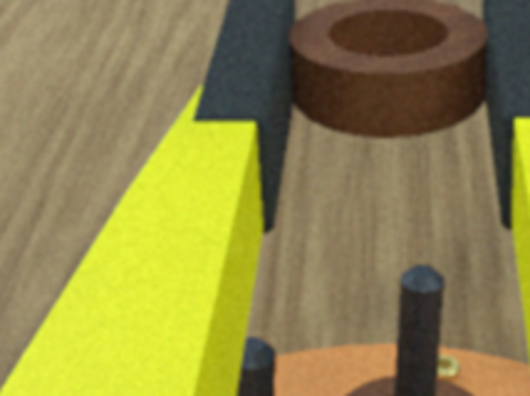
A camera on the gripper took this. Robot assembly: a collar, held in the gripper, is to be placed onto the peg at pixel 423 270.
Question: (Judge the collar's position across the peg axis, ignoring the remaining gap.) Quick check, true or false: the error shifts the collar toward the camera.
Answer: True
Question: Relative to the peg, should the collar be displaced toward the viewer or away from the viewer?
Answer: Away from the viewer
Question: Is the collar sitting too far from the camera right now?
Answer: No
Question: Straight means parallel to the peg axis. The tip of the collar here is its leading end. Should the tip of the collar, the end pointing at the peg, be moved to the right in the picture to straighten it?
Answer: No
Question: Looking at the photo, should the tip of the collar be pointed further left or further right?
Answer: It should be pointed further left.
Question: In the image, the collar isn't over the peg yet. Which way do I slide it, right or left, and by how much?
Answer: Right, 6.1 mm
